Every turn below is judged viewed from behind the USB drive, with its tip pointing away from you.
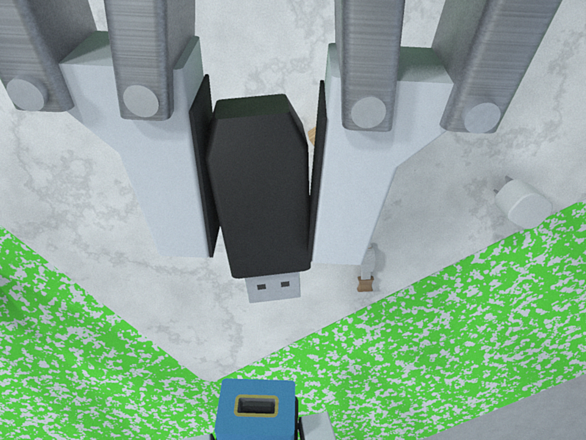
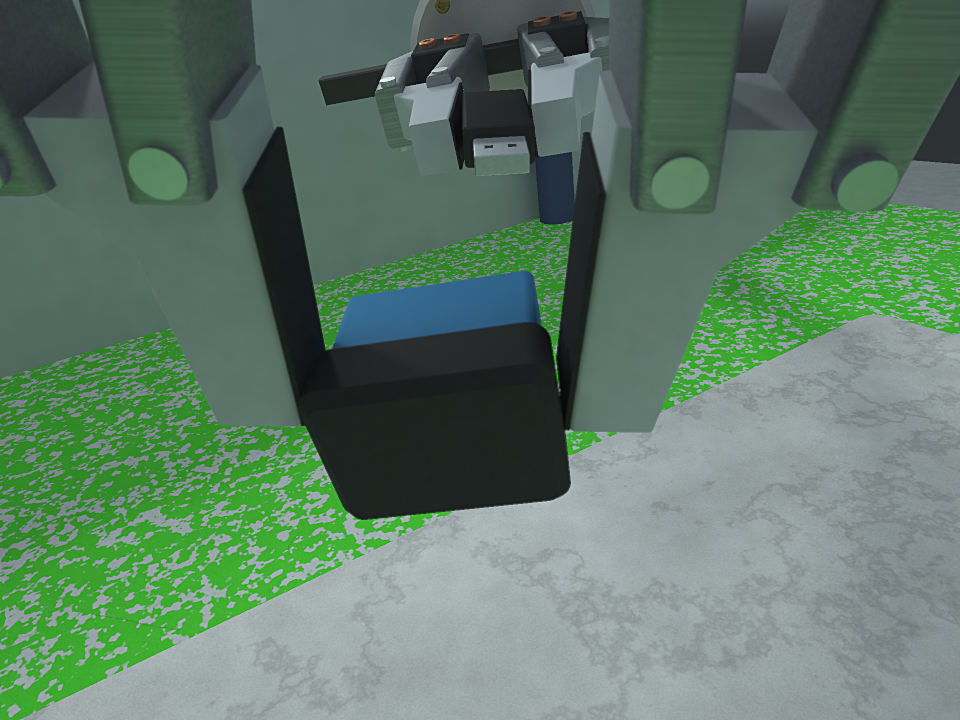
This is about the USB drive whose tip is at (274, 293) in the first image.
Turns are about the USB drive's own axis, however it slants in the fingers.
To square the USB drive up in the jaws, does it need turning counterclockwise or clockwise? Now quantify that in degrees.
clockwise, 8°
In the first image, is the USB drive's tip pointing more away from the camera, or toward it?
away
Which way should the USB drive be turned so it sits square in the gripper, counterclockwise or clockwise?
clockwise
